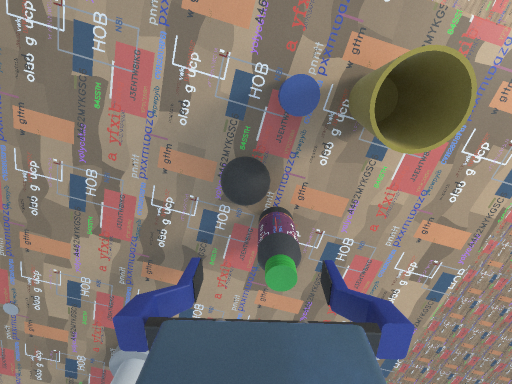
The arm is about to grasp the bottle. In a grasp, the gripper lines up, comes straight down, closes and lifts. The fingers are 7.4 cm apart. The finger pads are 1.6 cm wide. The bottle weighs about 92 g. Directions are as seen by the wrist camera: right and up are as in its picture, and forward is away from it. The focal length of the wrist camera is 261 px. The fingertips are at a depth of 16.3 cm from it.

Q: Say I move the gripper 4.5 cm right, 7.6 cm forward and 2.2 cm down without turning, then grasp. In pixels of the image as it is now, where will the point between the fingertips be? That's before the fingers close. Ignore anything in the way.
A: (309, 268)

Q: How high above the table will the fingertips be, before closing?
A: 9.1 cm

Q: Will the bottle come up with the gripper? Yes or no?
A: No

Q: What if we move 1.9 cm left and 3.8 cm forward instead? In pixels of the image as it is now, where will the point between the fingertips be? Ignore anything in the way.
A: (236, 254)

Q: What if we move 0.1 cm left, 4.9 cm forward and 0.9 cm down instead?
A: (259, 262)

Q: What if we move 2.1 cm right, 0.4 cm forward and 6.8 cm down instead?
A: (294, 373)

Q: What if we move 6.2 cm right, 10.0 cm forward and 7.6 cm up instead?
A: (321, 164)

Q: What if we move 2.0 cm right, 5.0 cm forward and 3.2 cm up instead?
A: (285, 212)

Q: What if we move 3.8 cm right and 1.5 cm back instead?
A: (329, 277)

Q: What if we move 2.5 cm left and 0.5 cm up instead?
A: (221, 261)

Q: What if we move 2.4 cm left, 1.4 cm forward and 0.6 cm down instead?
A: (226, 272)
